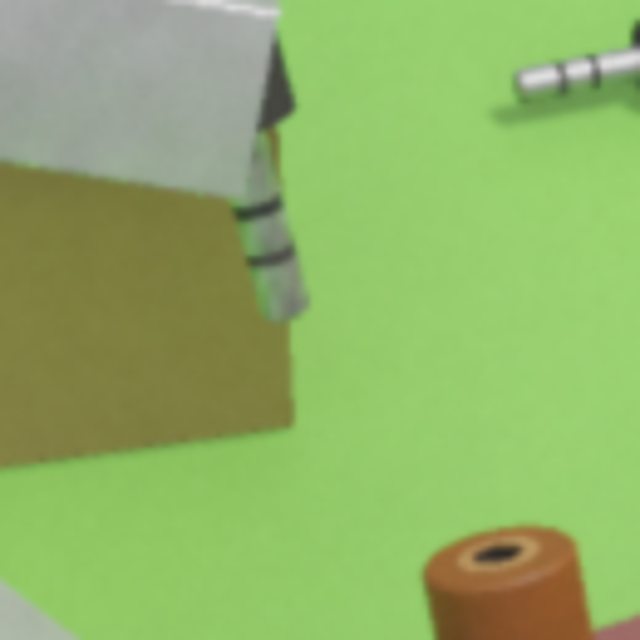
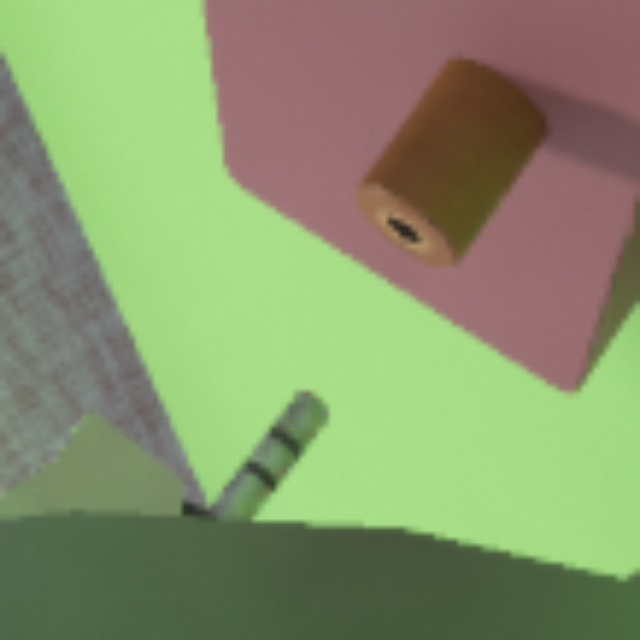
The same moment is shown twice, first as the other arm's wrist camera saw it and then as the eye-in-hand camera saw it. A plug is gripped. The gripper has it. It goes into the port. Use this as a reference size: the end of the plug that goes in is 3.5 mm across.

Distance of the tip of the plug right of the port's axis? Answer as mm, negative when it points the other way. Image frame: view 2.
+2
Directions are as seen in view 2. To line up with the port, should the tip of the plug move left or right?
Left
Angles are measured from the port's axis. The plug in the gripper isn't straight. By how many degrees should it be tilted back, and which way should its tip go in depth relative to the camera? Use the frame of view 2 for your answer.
4°, tip toward the camera
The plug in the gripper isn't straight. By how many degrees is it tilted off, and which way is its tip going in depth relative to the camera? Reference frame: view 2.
4°, tip away from the camera
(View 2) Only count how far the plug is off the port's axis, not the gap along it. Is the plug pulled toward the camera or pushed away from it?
pulled
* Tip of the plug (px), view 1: [288, 315]
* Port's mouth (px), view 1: [498, 554]
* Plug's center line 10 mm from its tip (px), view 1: [250, 178]
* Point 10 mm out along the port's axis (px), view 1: [472, 422]
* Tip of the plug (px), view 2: [316, 401]
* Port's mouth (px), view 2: [404, 230]
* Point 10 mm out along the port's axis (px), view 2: [342, 318]
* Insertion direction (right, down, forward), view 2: [0.56, -0.81, 0.19]
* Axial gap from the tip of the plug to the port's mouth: 20 mm
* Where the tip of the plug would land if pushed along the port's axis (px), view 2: [449, 211]
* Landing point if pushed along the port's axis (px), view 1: [346, 583]
